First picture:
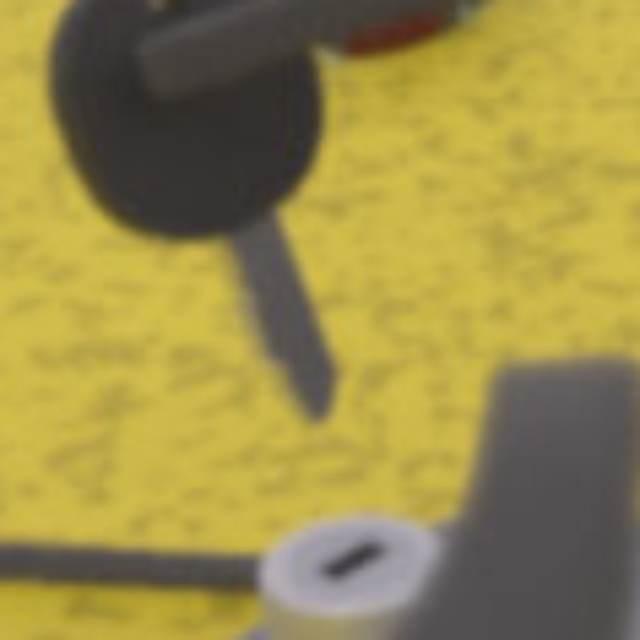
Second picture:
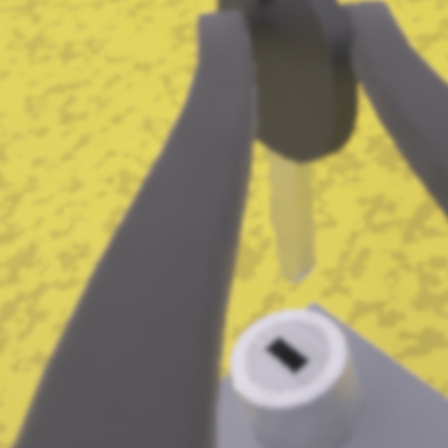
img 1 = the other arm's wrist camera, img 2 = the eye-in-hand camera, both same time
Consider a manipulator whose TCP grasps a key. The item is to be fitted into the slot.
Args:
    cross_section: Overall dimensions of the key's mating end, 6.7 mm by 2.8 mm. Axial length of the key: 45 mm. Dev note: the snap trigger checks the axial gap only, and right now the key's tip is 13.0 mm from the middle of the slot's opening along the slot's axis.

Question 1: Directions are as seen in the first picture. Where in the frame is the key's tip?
(314, 419)
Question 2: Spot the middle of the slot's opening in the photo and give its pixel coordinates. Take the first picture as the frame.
(353, 561)
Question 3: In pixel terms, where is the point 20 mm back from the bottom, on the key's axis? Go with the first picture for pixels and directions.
(238, 219)
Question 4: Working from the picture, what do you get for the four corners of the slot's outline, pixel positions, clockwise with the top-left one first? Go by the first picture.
(313, 571), (369, 540), (392, 550), (336, 582)
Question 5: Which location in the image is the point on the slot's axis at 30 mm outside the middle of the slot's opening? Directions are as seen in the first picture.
(319, 270)
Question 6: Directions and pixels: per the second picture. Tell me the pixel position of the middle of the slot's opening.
(287, 355)
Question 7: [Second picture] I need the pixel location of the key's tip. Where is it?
(293, 277)
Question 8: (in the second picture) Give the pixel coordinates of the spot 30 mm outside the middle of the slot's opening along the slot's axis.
(231, 203)
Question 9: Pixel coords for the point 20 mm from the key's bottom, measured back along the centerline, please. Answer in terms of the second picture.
(287, 146)
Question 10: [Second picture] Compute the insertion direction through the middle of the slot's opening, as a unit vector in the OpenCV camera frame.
[0.27, 0.81, 0.53]
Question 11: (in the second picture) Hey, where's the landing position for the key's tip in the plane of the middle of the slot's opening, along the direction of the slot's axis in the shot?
(314, 339)
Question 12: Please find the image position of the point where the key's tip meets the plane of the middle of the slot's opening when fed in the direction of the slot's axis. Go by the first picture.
(329, 541)
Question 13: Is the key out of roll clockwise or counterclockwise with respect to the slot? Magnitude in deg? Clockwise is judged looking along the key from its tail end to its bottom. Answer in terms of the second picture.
Clockwise, 3°
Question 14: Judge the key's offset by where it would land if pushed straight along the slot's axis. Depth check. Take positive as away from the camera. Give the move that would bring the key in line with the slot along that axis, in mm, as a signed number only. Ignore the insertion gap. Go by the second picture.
-0.9
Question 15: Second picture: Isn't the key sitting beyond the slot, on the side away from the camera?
Yes
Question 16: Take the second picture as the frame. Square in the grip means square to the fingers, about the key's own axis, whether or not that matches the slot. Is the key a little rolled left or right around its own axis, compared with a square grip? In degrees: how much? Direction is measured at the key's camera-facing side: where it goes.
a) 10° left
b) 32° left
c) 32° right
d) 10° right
c
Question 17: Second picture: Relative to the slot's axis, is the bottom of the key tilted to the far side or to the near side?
Near side
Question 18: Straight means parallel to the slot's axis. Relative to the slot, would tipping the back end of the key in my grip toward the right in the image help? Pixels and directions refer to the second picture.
No
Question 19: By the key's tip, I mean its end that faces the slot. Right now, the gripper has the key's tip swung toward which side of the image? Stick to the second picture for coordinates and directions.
Left
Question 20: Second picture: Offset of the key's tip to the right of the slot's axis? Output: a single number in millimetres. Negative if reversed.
4.5
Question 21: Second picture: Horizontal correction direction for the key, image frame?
left
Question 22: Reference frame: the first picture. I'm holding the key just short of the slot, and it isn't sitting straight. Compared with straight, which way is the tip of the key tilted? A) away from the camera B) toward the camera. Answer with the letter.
B
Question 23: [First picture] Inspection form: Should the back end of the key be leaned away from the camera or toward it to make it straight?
The back end should be leaned 11° toward the camera.
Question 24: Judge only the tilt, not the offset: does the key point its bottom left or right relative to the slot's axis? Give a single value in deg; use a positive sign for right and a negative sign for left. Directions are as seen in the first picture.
13
